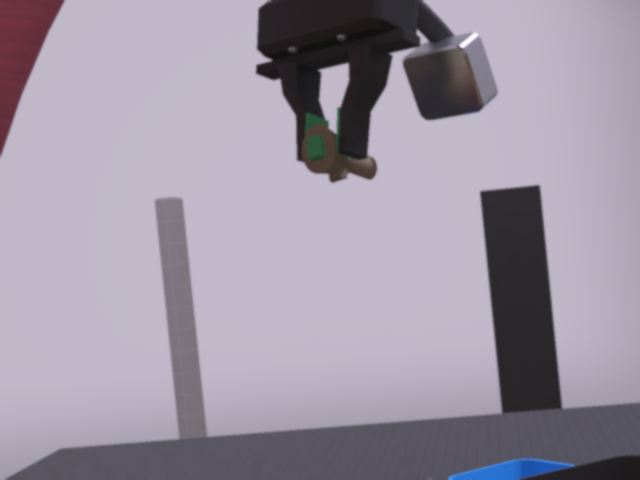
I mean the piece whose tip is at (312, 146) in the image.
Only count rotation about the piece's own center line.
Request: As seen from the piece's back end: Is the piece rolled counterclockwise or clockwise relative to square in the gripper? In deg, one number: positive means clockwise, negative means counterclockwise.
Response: 10
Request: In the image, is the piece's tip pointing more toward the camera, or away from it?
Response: toward
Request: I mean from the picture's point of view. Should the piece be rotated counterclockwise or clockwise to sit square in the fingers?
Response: clockwise
